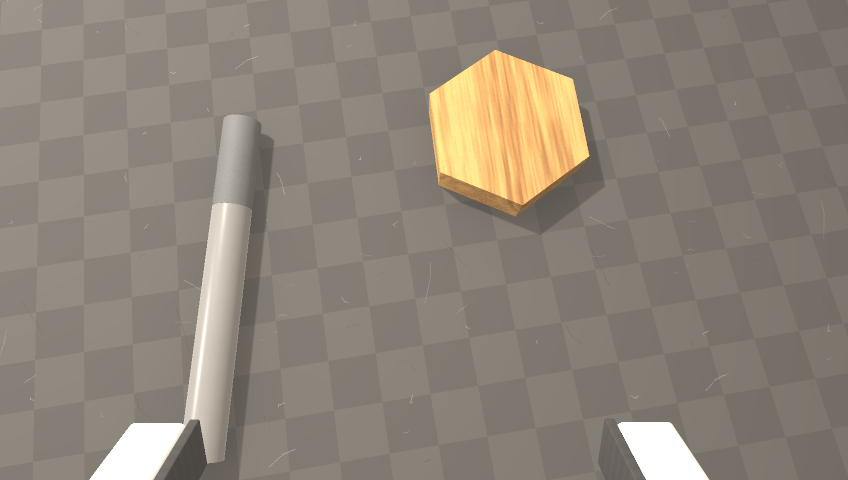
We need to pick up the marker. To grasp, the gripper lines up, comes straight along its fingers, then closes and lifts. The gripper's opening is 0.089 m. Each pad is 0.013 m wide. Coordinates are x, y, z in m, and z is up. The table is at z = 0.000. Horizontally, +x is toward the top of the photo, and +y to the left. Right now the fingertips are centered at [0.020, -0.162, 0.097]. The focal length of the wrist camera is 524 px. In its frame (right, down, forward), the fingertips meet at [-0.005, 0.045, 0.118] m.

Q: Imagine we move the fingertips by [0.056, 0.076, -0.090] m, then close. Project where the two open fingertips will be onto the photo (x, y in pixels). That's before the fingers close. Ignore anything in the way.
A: [119, 271] and [334, 271]

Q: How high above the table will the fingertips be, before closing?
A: 0.007 m

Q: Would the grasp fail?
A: No.
